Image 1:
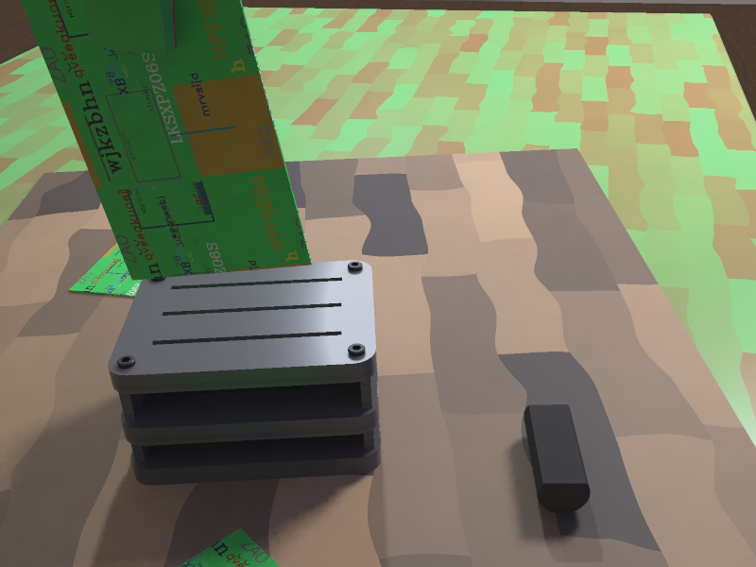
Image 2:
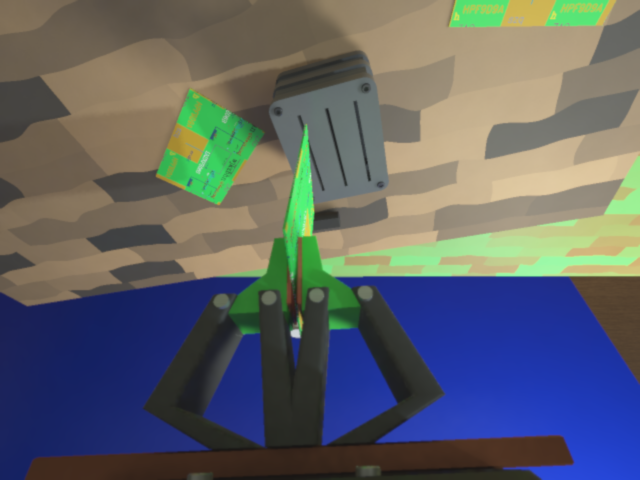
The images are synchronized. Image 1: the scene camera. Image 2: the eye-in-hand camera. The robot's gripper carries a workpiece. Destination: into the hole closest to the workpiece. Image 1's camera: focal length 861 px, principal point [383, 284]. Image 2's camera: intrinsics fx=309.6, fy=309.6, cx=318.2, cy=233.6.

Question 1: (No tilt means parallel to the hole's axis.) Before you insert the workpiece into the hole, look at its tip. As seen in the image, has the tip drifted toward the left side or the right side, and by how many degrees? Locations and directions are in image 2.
The right side, 3 degrees
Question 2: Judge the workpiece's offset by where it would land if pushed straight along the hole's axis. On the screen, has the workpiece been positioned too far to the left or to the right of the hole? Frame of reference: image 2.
It has been positioned too far to the left.
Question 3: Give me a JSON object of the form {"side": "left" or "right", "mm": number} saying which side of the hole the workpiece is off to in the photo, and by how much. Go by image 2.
{"side": "left", "mm": 1.2}
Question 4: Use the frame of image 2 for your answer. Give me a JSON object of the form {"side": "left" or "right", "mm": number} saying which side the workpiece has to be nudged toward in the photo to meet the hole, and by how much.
{"side": "right", "mm": 1.2}
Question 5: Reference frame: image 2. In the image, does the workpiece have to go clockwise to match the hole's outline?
No.
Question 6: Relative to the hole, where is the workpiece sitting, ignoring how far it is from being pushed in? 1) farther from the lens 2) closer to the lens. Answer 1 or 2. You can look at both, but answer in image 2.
2
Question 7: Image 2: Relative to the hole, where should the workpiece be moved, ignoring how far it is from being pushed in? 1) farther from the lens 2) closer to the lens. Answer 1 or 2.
1
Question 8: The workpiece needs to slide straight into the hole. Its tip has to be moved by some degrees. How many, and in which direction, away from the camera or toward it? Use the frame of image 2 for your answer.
8 degrees, toward the camera.
